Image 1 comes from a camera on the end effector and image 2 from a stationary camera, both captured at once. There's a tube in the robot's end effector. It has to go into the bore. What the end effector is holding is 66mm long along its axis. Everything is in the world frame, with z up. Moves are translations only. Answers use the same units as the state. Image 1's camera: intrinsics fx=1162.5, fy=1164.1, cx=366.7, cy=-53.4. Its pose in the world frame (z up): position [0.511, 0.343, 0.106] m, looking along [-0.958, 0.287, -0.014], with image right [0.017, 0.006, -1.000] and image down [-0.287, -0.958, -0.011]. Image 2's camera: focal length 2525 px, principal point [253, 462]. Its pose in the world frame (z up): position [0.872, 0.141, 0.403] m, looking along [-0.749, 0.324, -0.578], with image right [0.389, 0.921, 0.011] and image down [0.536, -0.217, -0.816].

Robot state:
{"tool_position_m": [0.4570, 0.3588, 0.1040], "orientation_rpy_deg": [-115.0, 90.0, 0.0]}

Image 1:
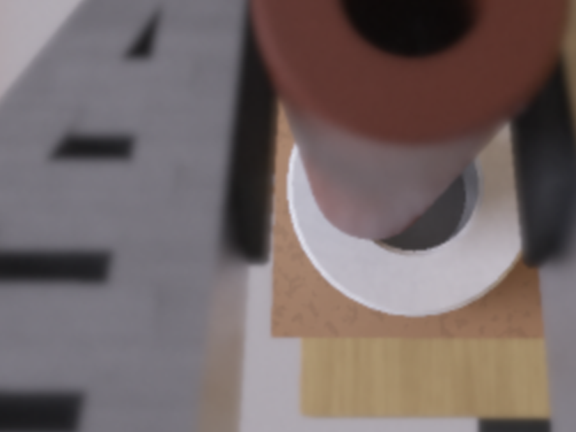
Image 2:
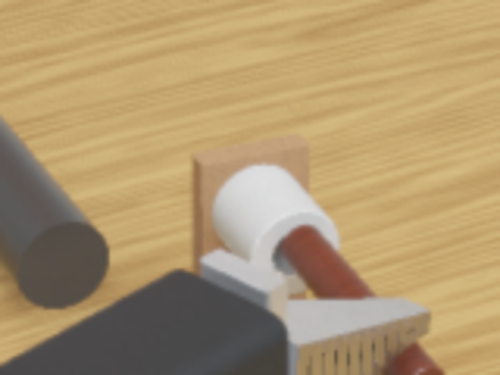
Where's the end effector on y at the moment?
0.3588 m

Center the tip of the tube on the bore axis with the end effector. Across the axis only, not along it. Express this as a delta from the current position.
[0.0000, -0.0003, -0.0038]

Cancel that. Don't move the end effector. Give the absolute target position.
[0.4570, 0.3588, 0.1040]
